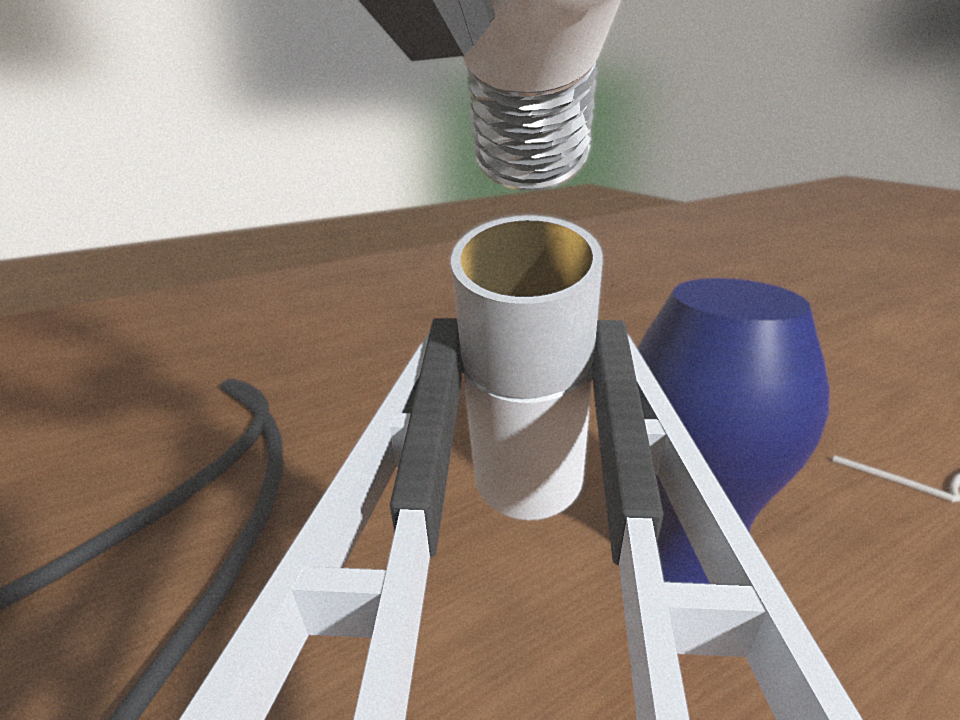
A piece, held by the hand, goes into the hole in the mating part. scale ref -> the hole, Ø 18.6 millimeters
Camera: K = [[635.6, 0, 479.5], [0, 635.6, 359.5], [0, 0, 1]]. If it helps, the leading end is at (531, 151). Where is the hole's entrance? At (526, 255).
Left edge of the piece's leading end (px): (479, 152)
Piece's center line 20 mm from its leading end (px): (530, 22)
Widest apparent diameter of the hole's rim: 132 px
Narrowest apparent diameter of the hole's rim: 76 px
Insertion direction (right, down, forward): [0.06, 0.72, 0.69]
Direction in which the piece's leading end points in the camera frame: [0.07, 0.48, 0.87]
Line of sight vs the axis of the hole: 55°
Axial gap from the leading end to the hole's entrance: 8.8 mm
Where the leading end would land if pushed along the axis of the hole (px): (531, 204)
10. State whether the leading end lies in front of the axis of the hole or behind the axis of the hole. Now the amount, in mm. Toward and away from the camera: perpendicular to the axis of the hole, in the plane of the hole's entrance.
Behind, 13.8 mm
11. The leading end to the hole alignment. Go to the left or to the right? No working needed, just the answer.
Left
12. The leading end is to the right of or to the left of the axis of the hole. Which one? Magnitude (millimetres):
Right, 0.9 mm
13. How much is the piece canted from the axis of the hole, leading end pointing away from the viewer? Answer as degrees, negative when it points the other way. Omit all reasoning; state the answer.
17
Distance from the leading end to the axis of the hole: 13.8 mm
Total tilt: 17°
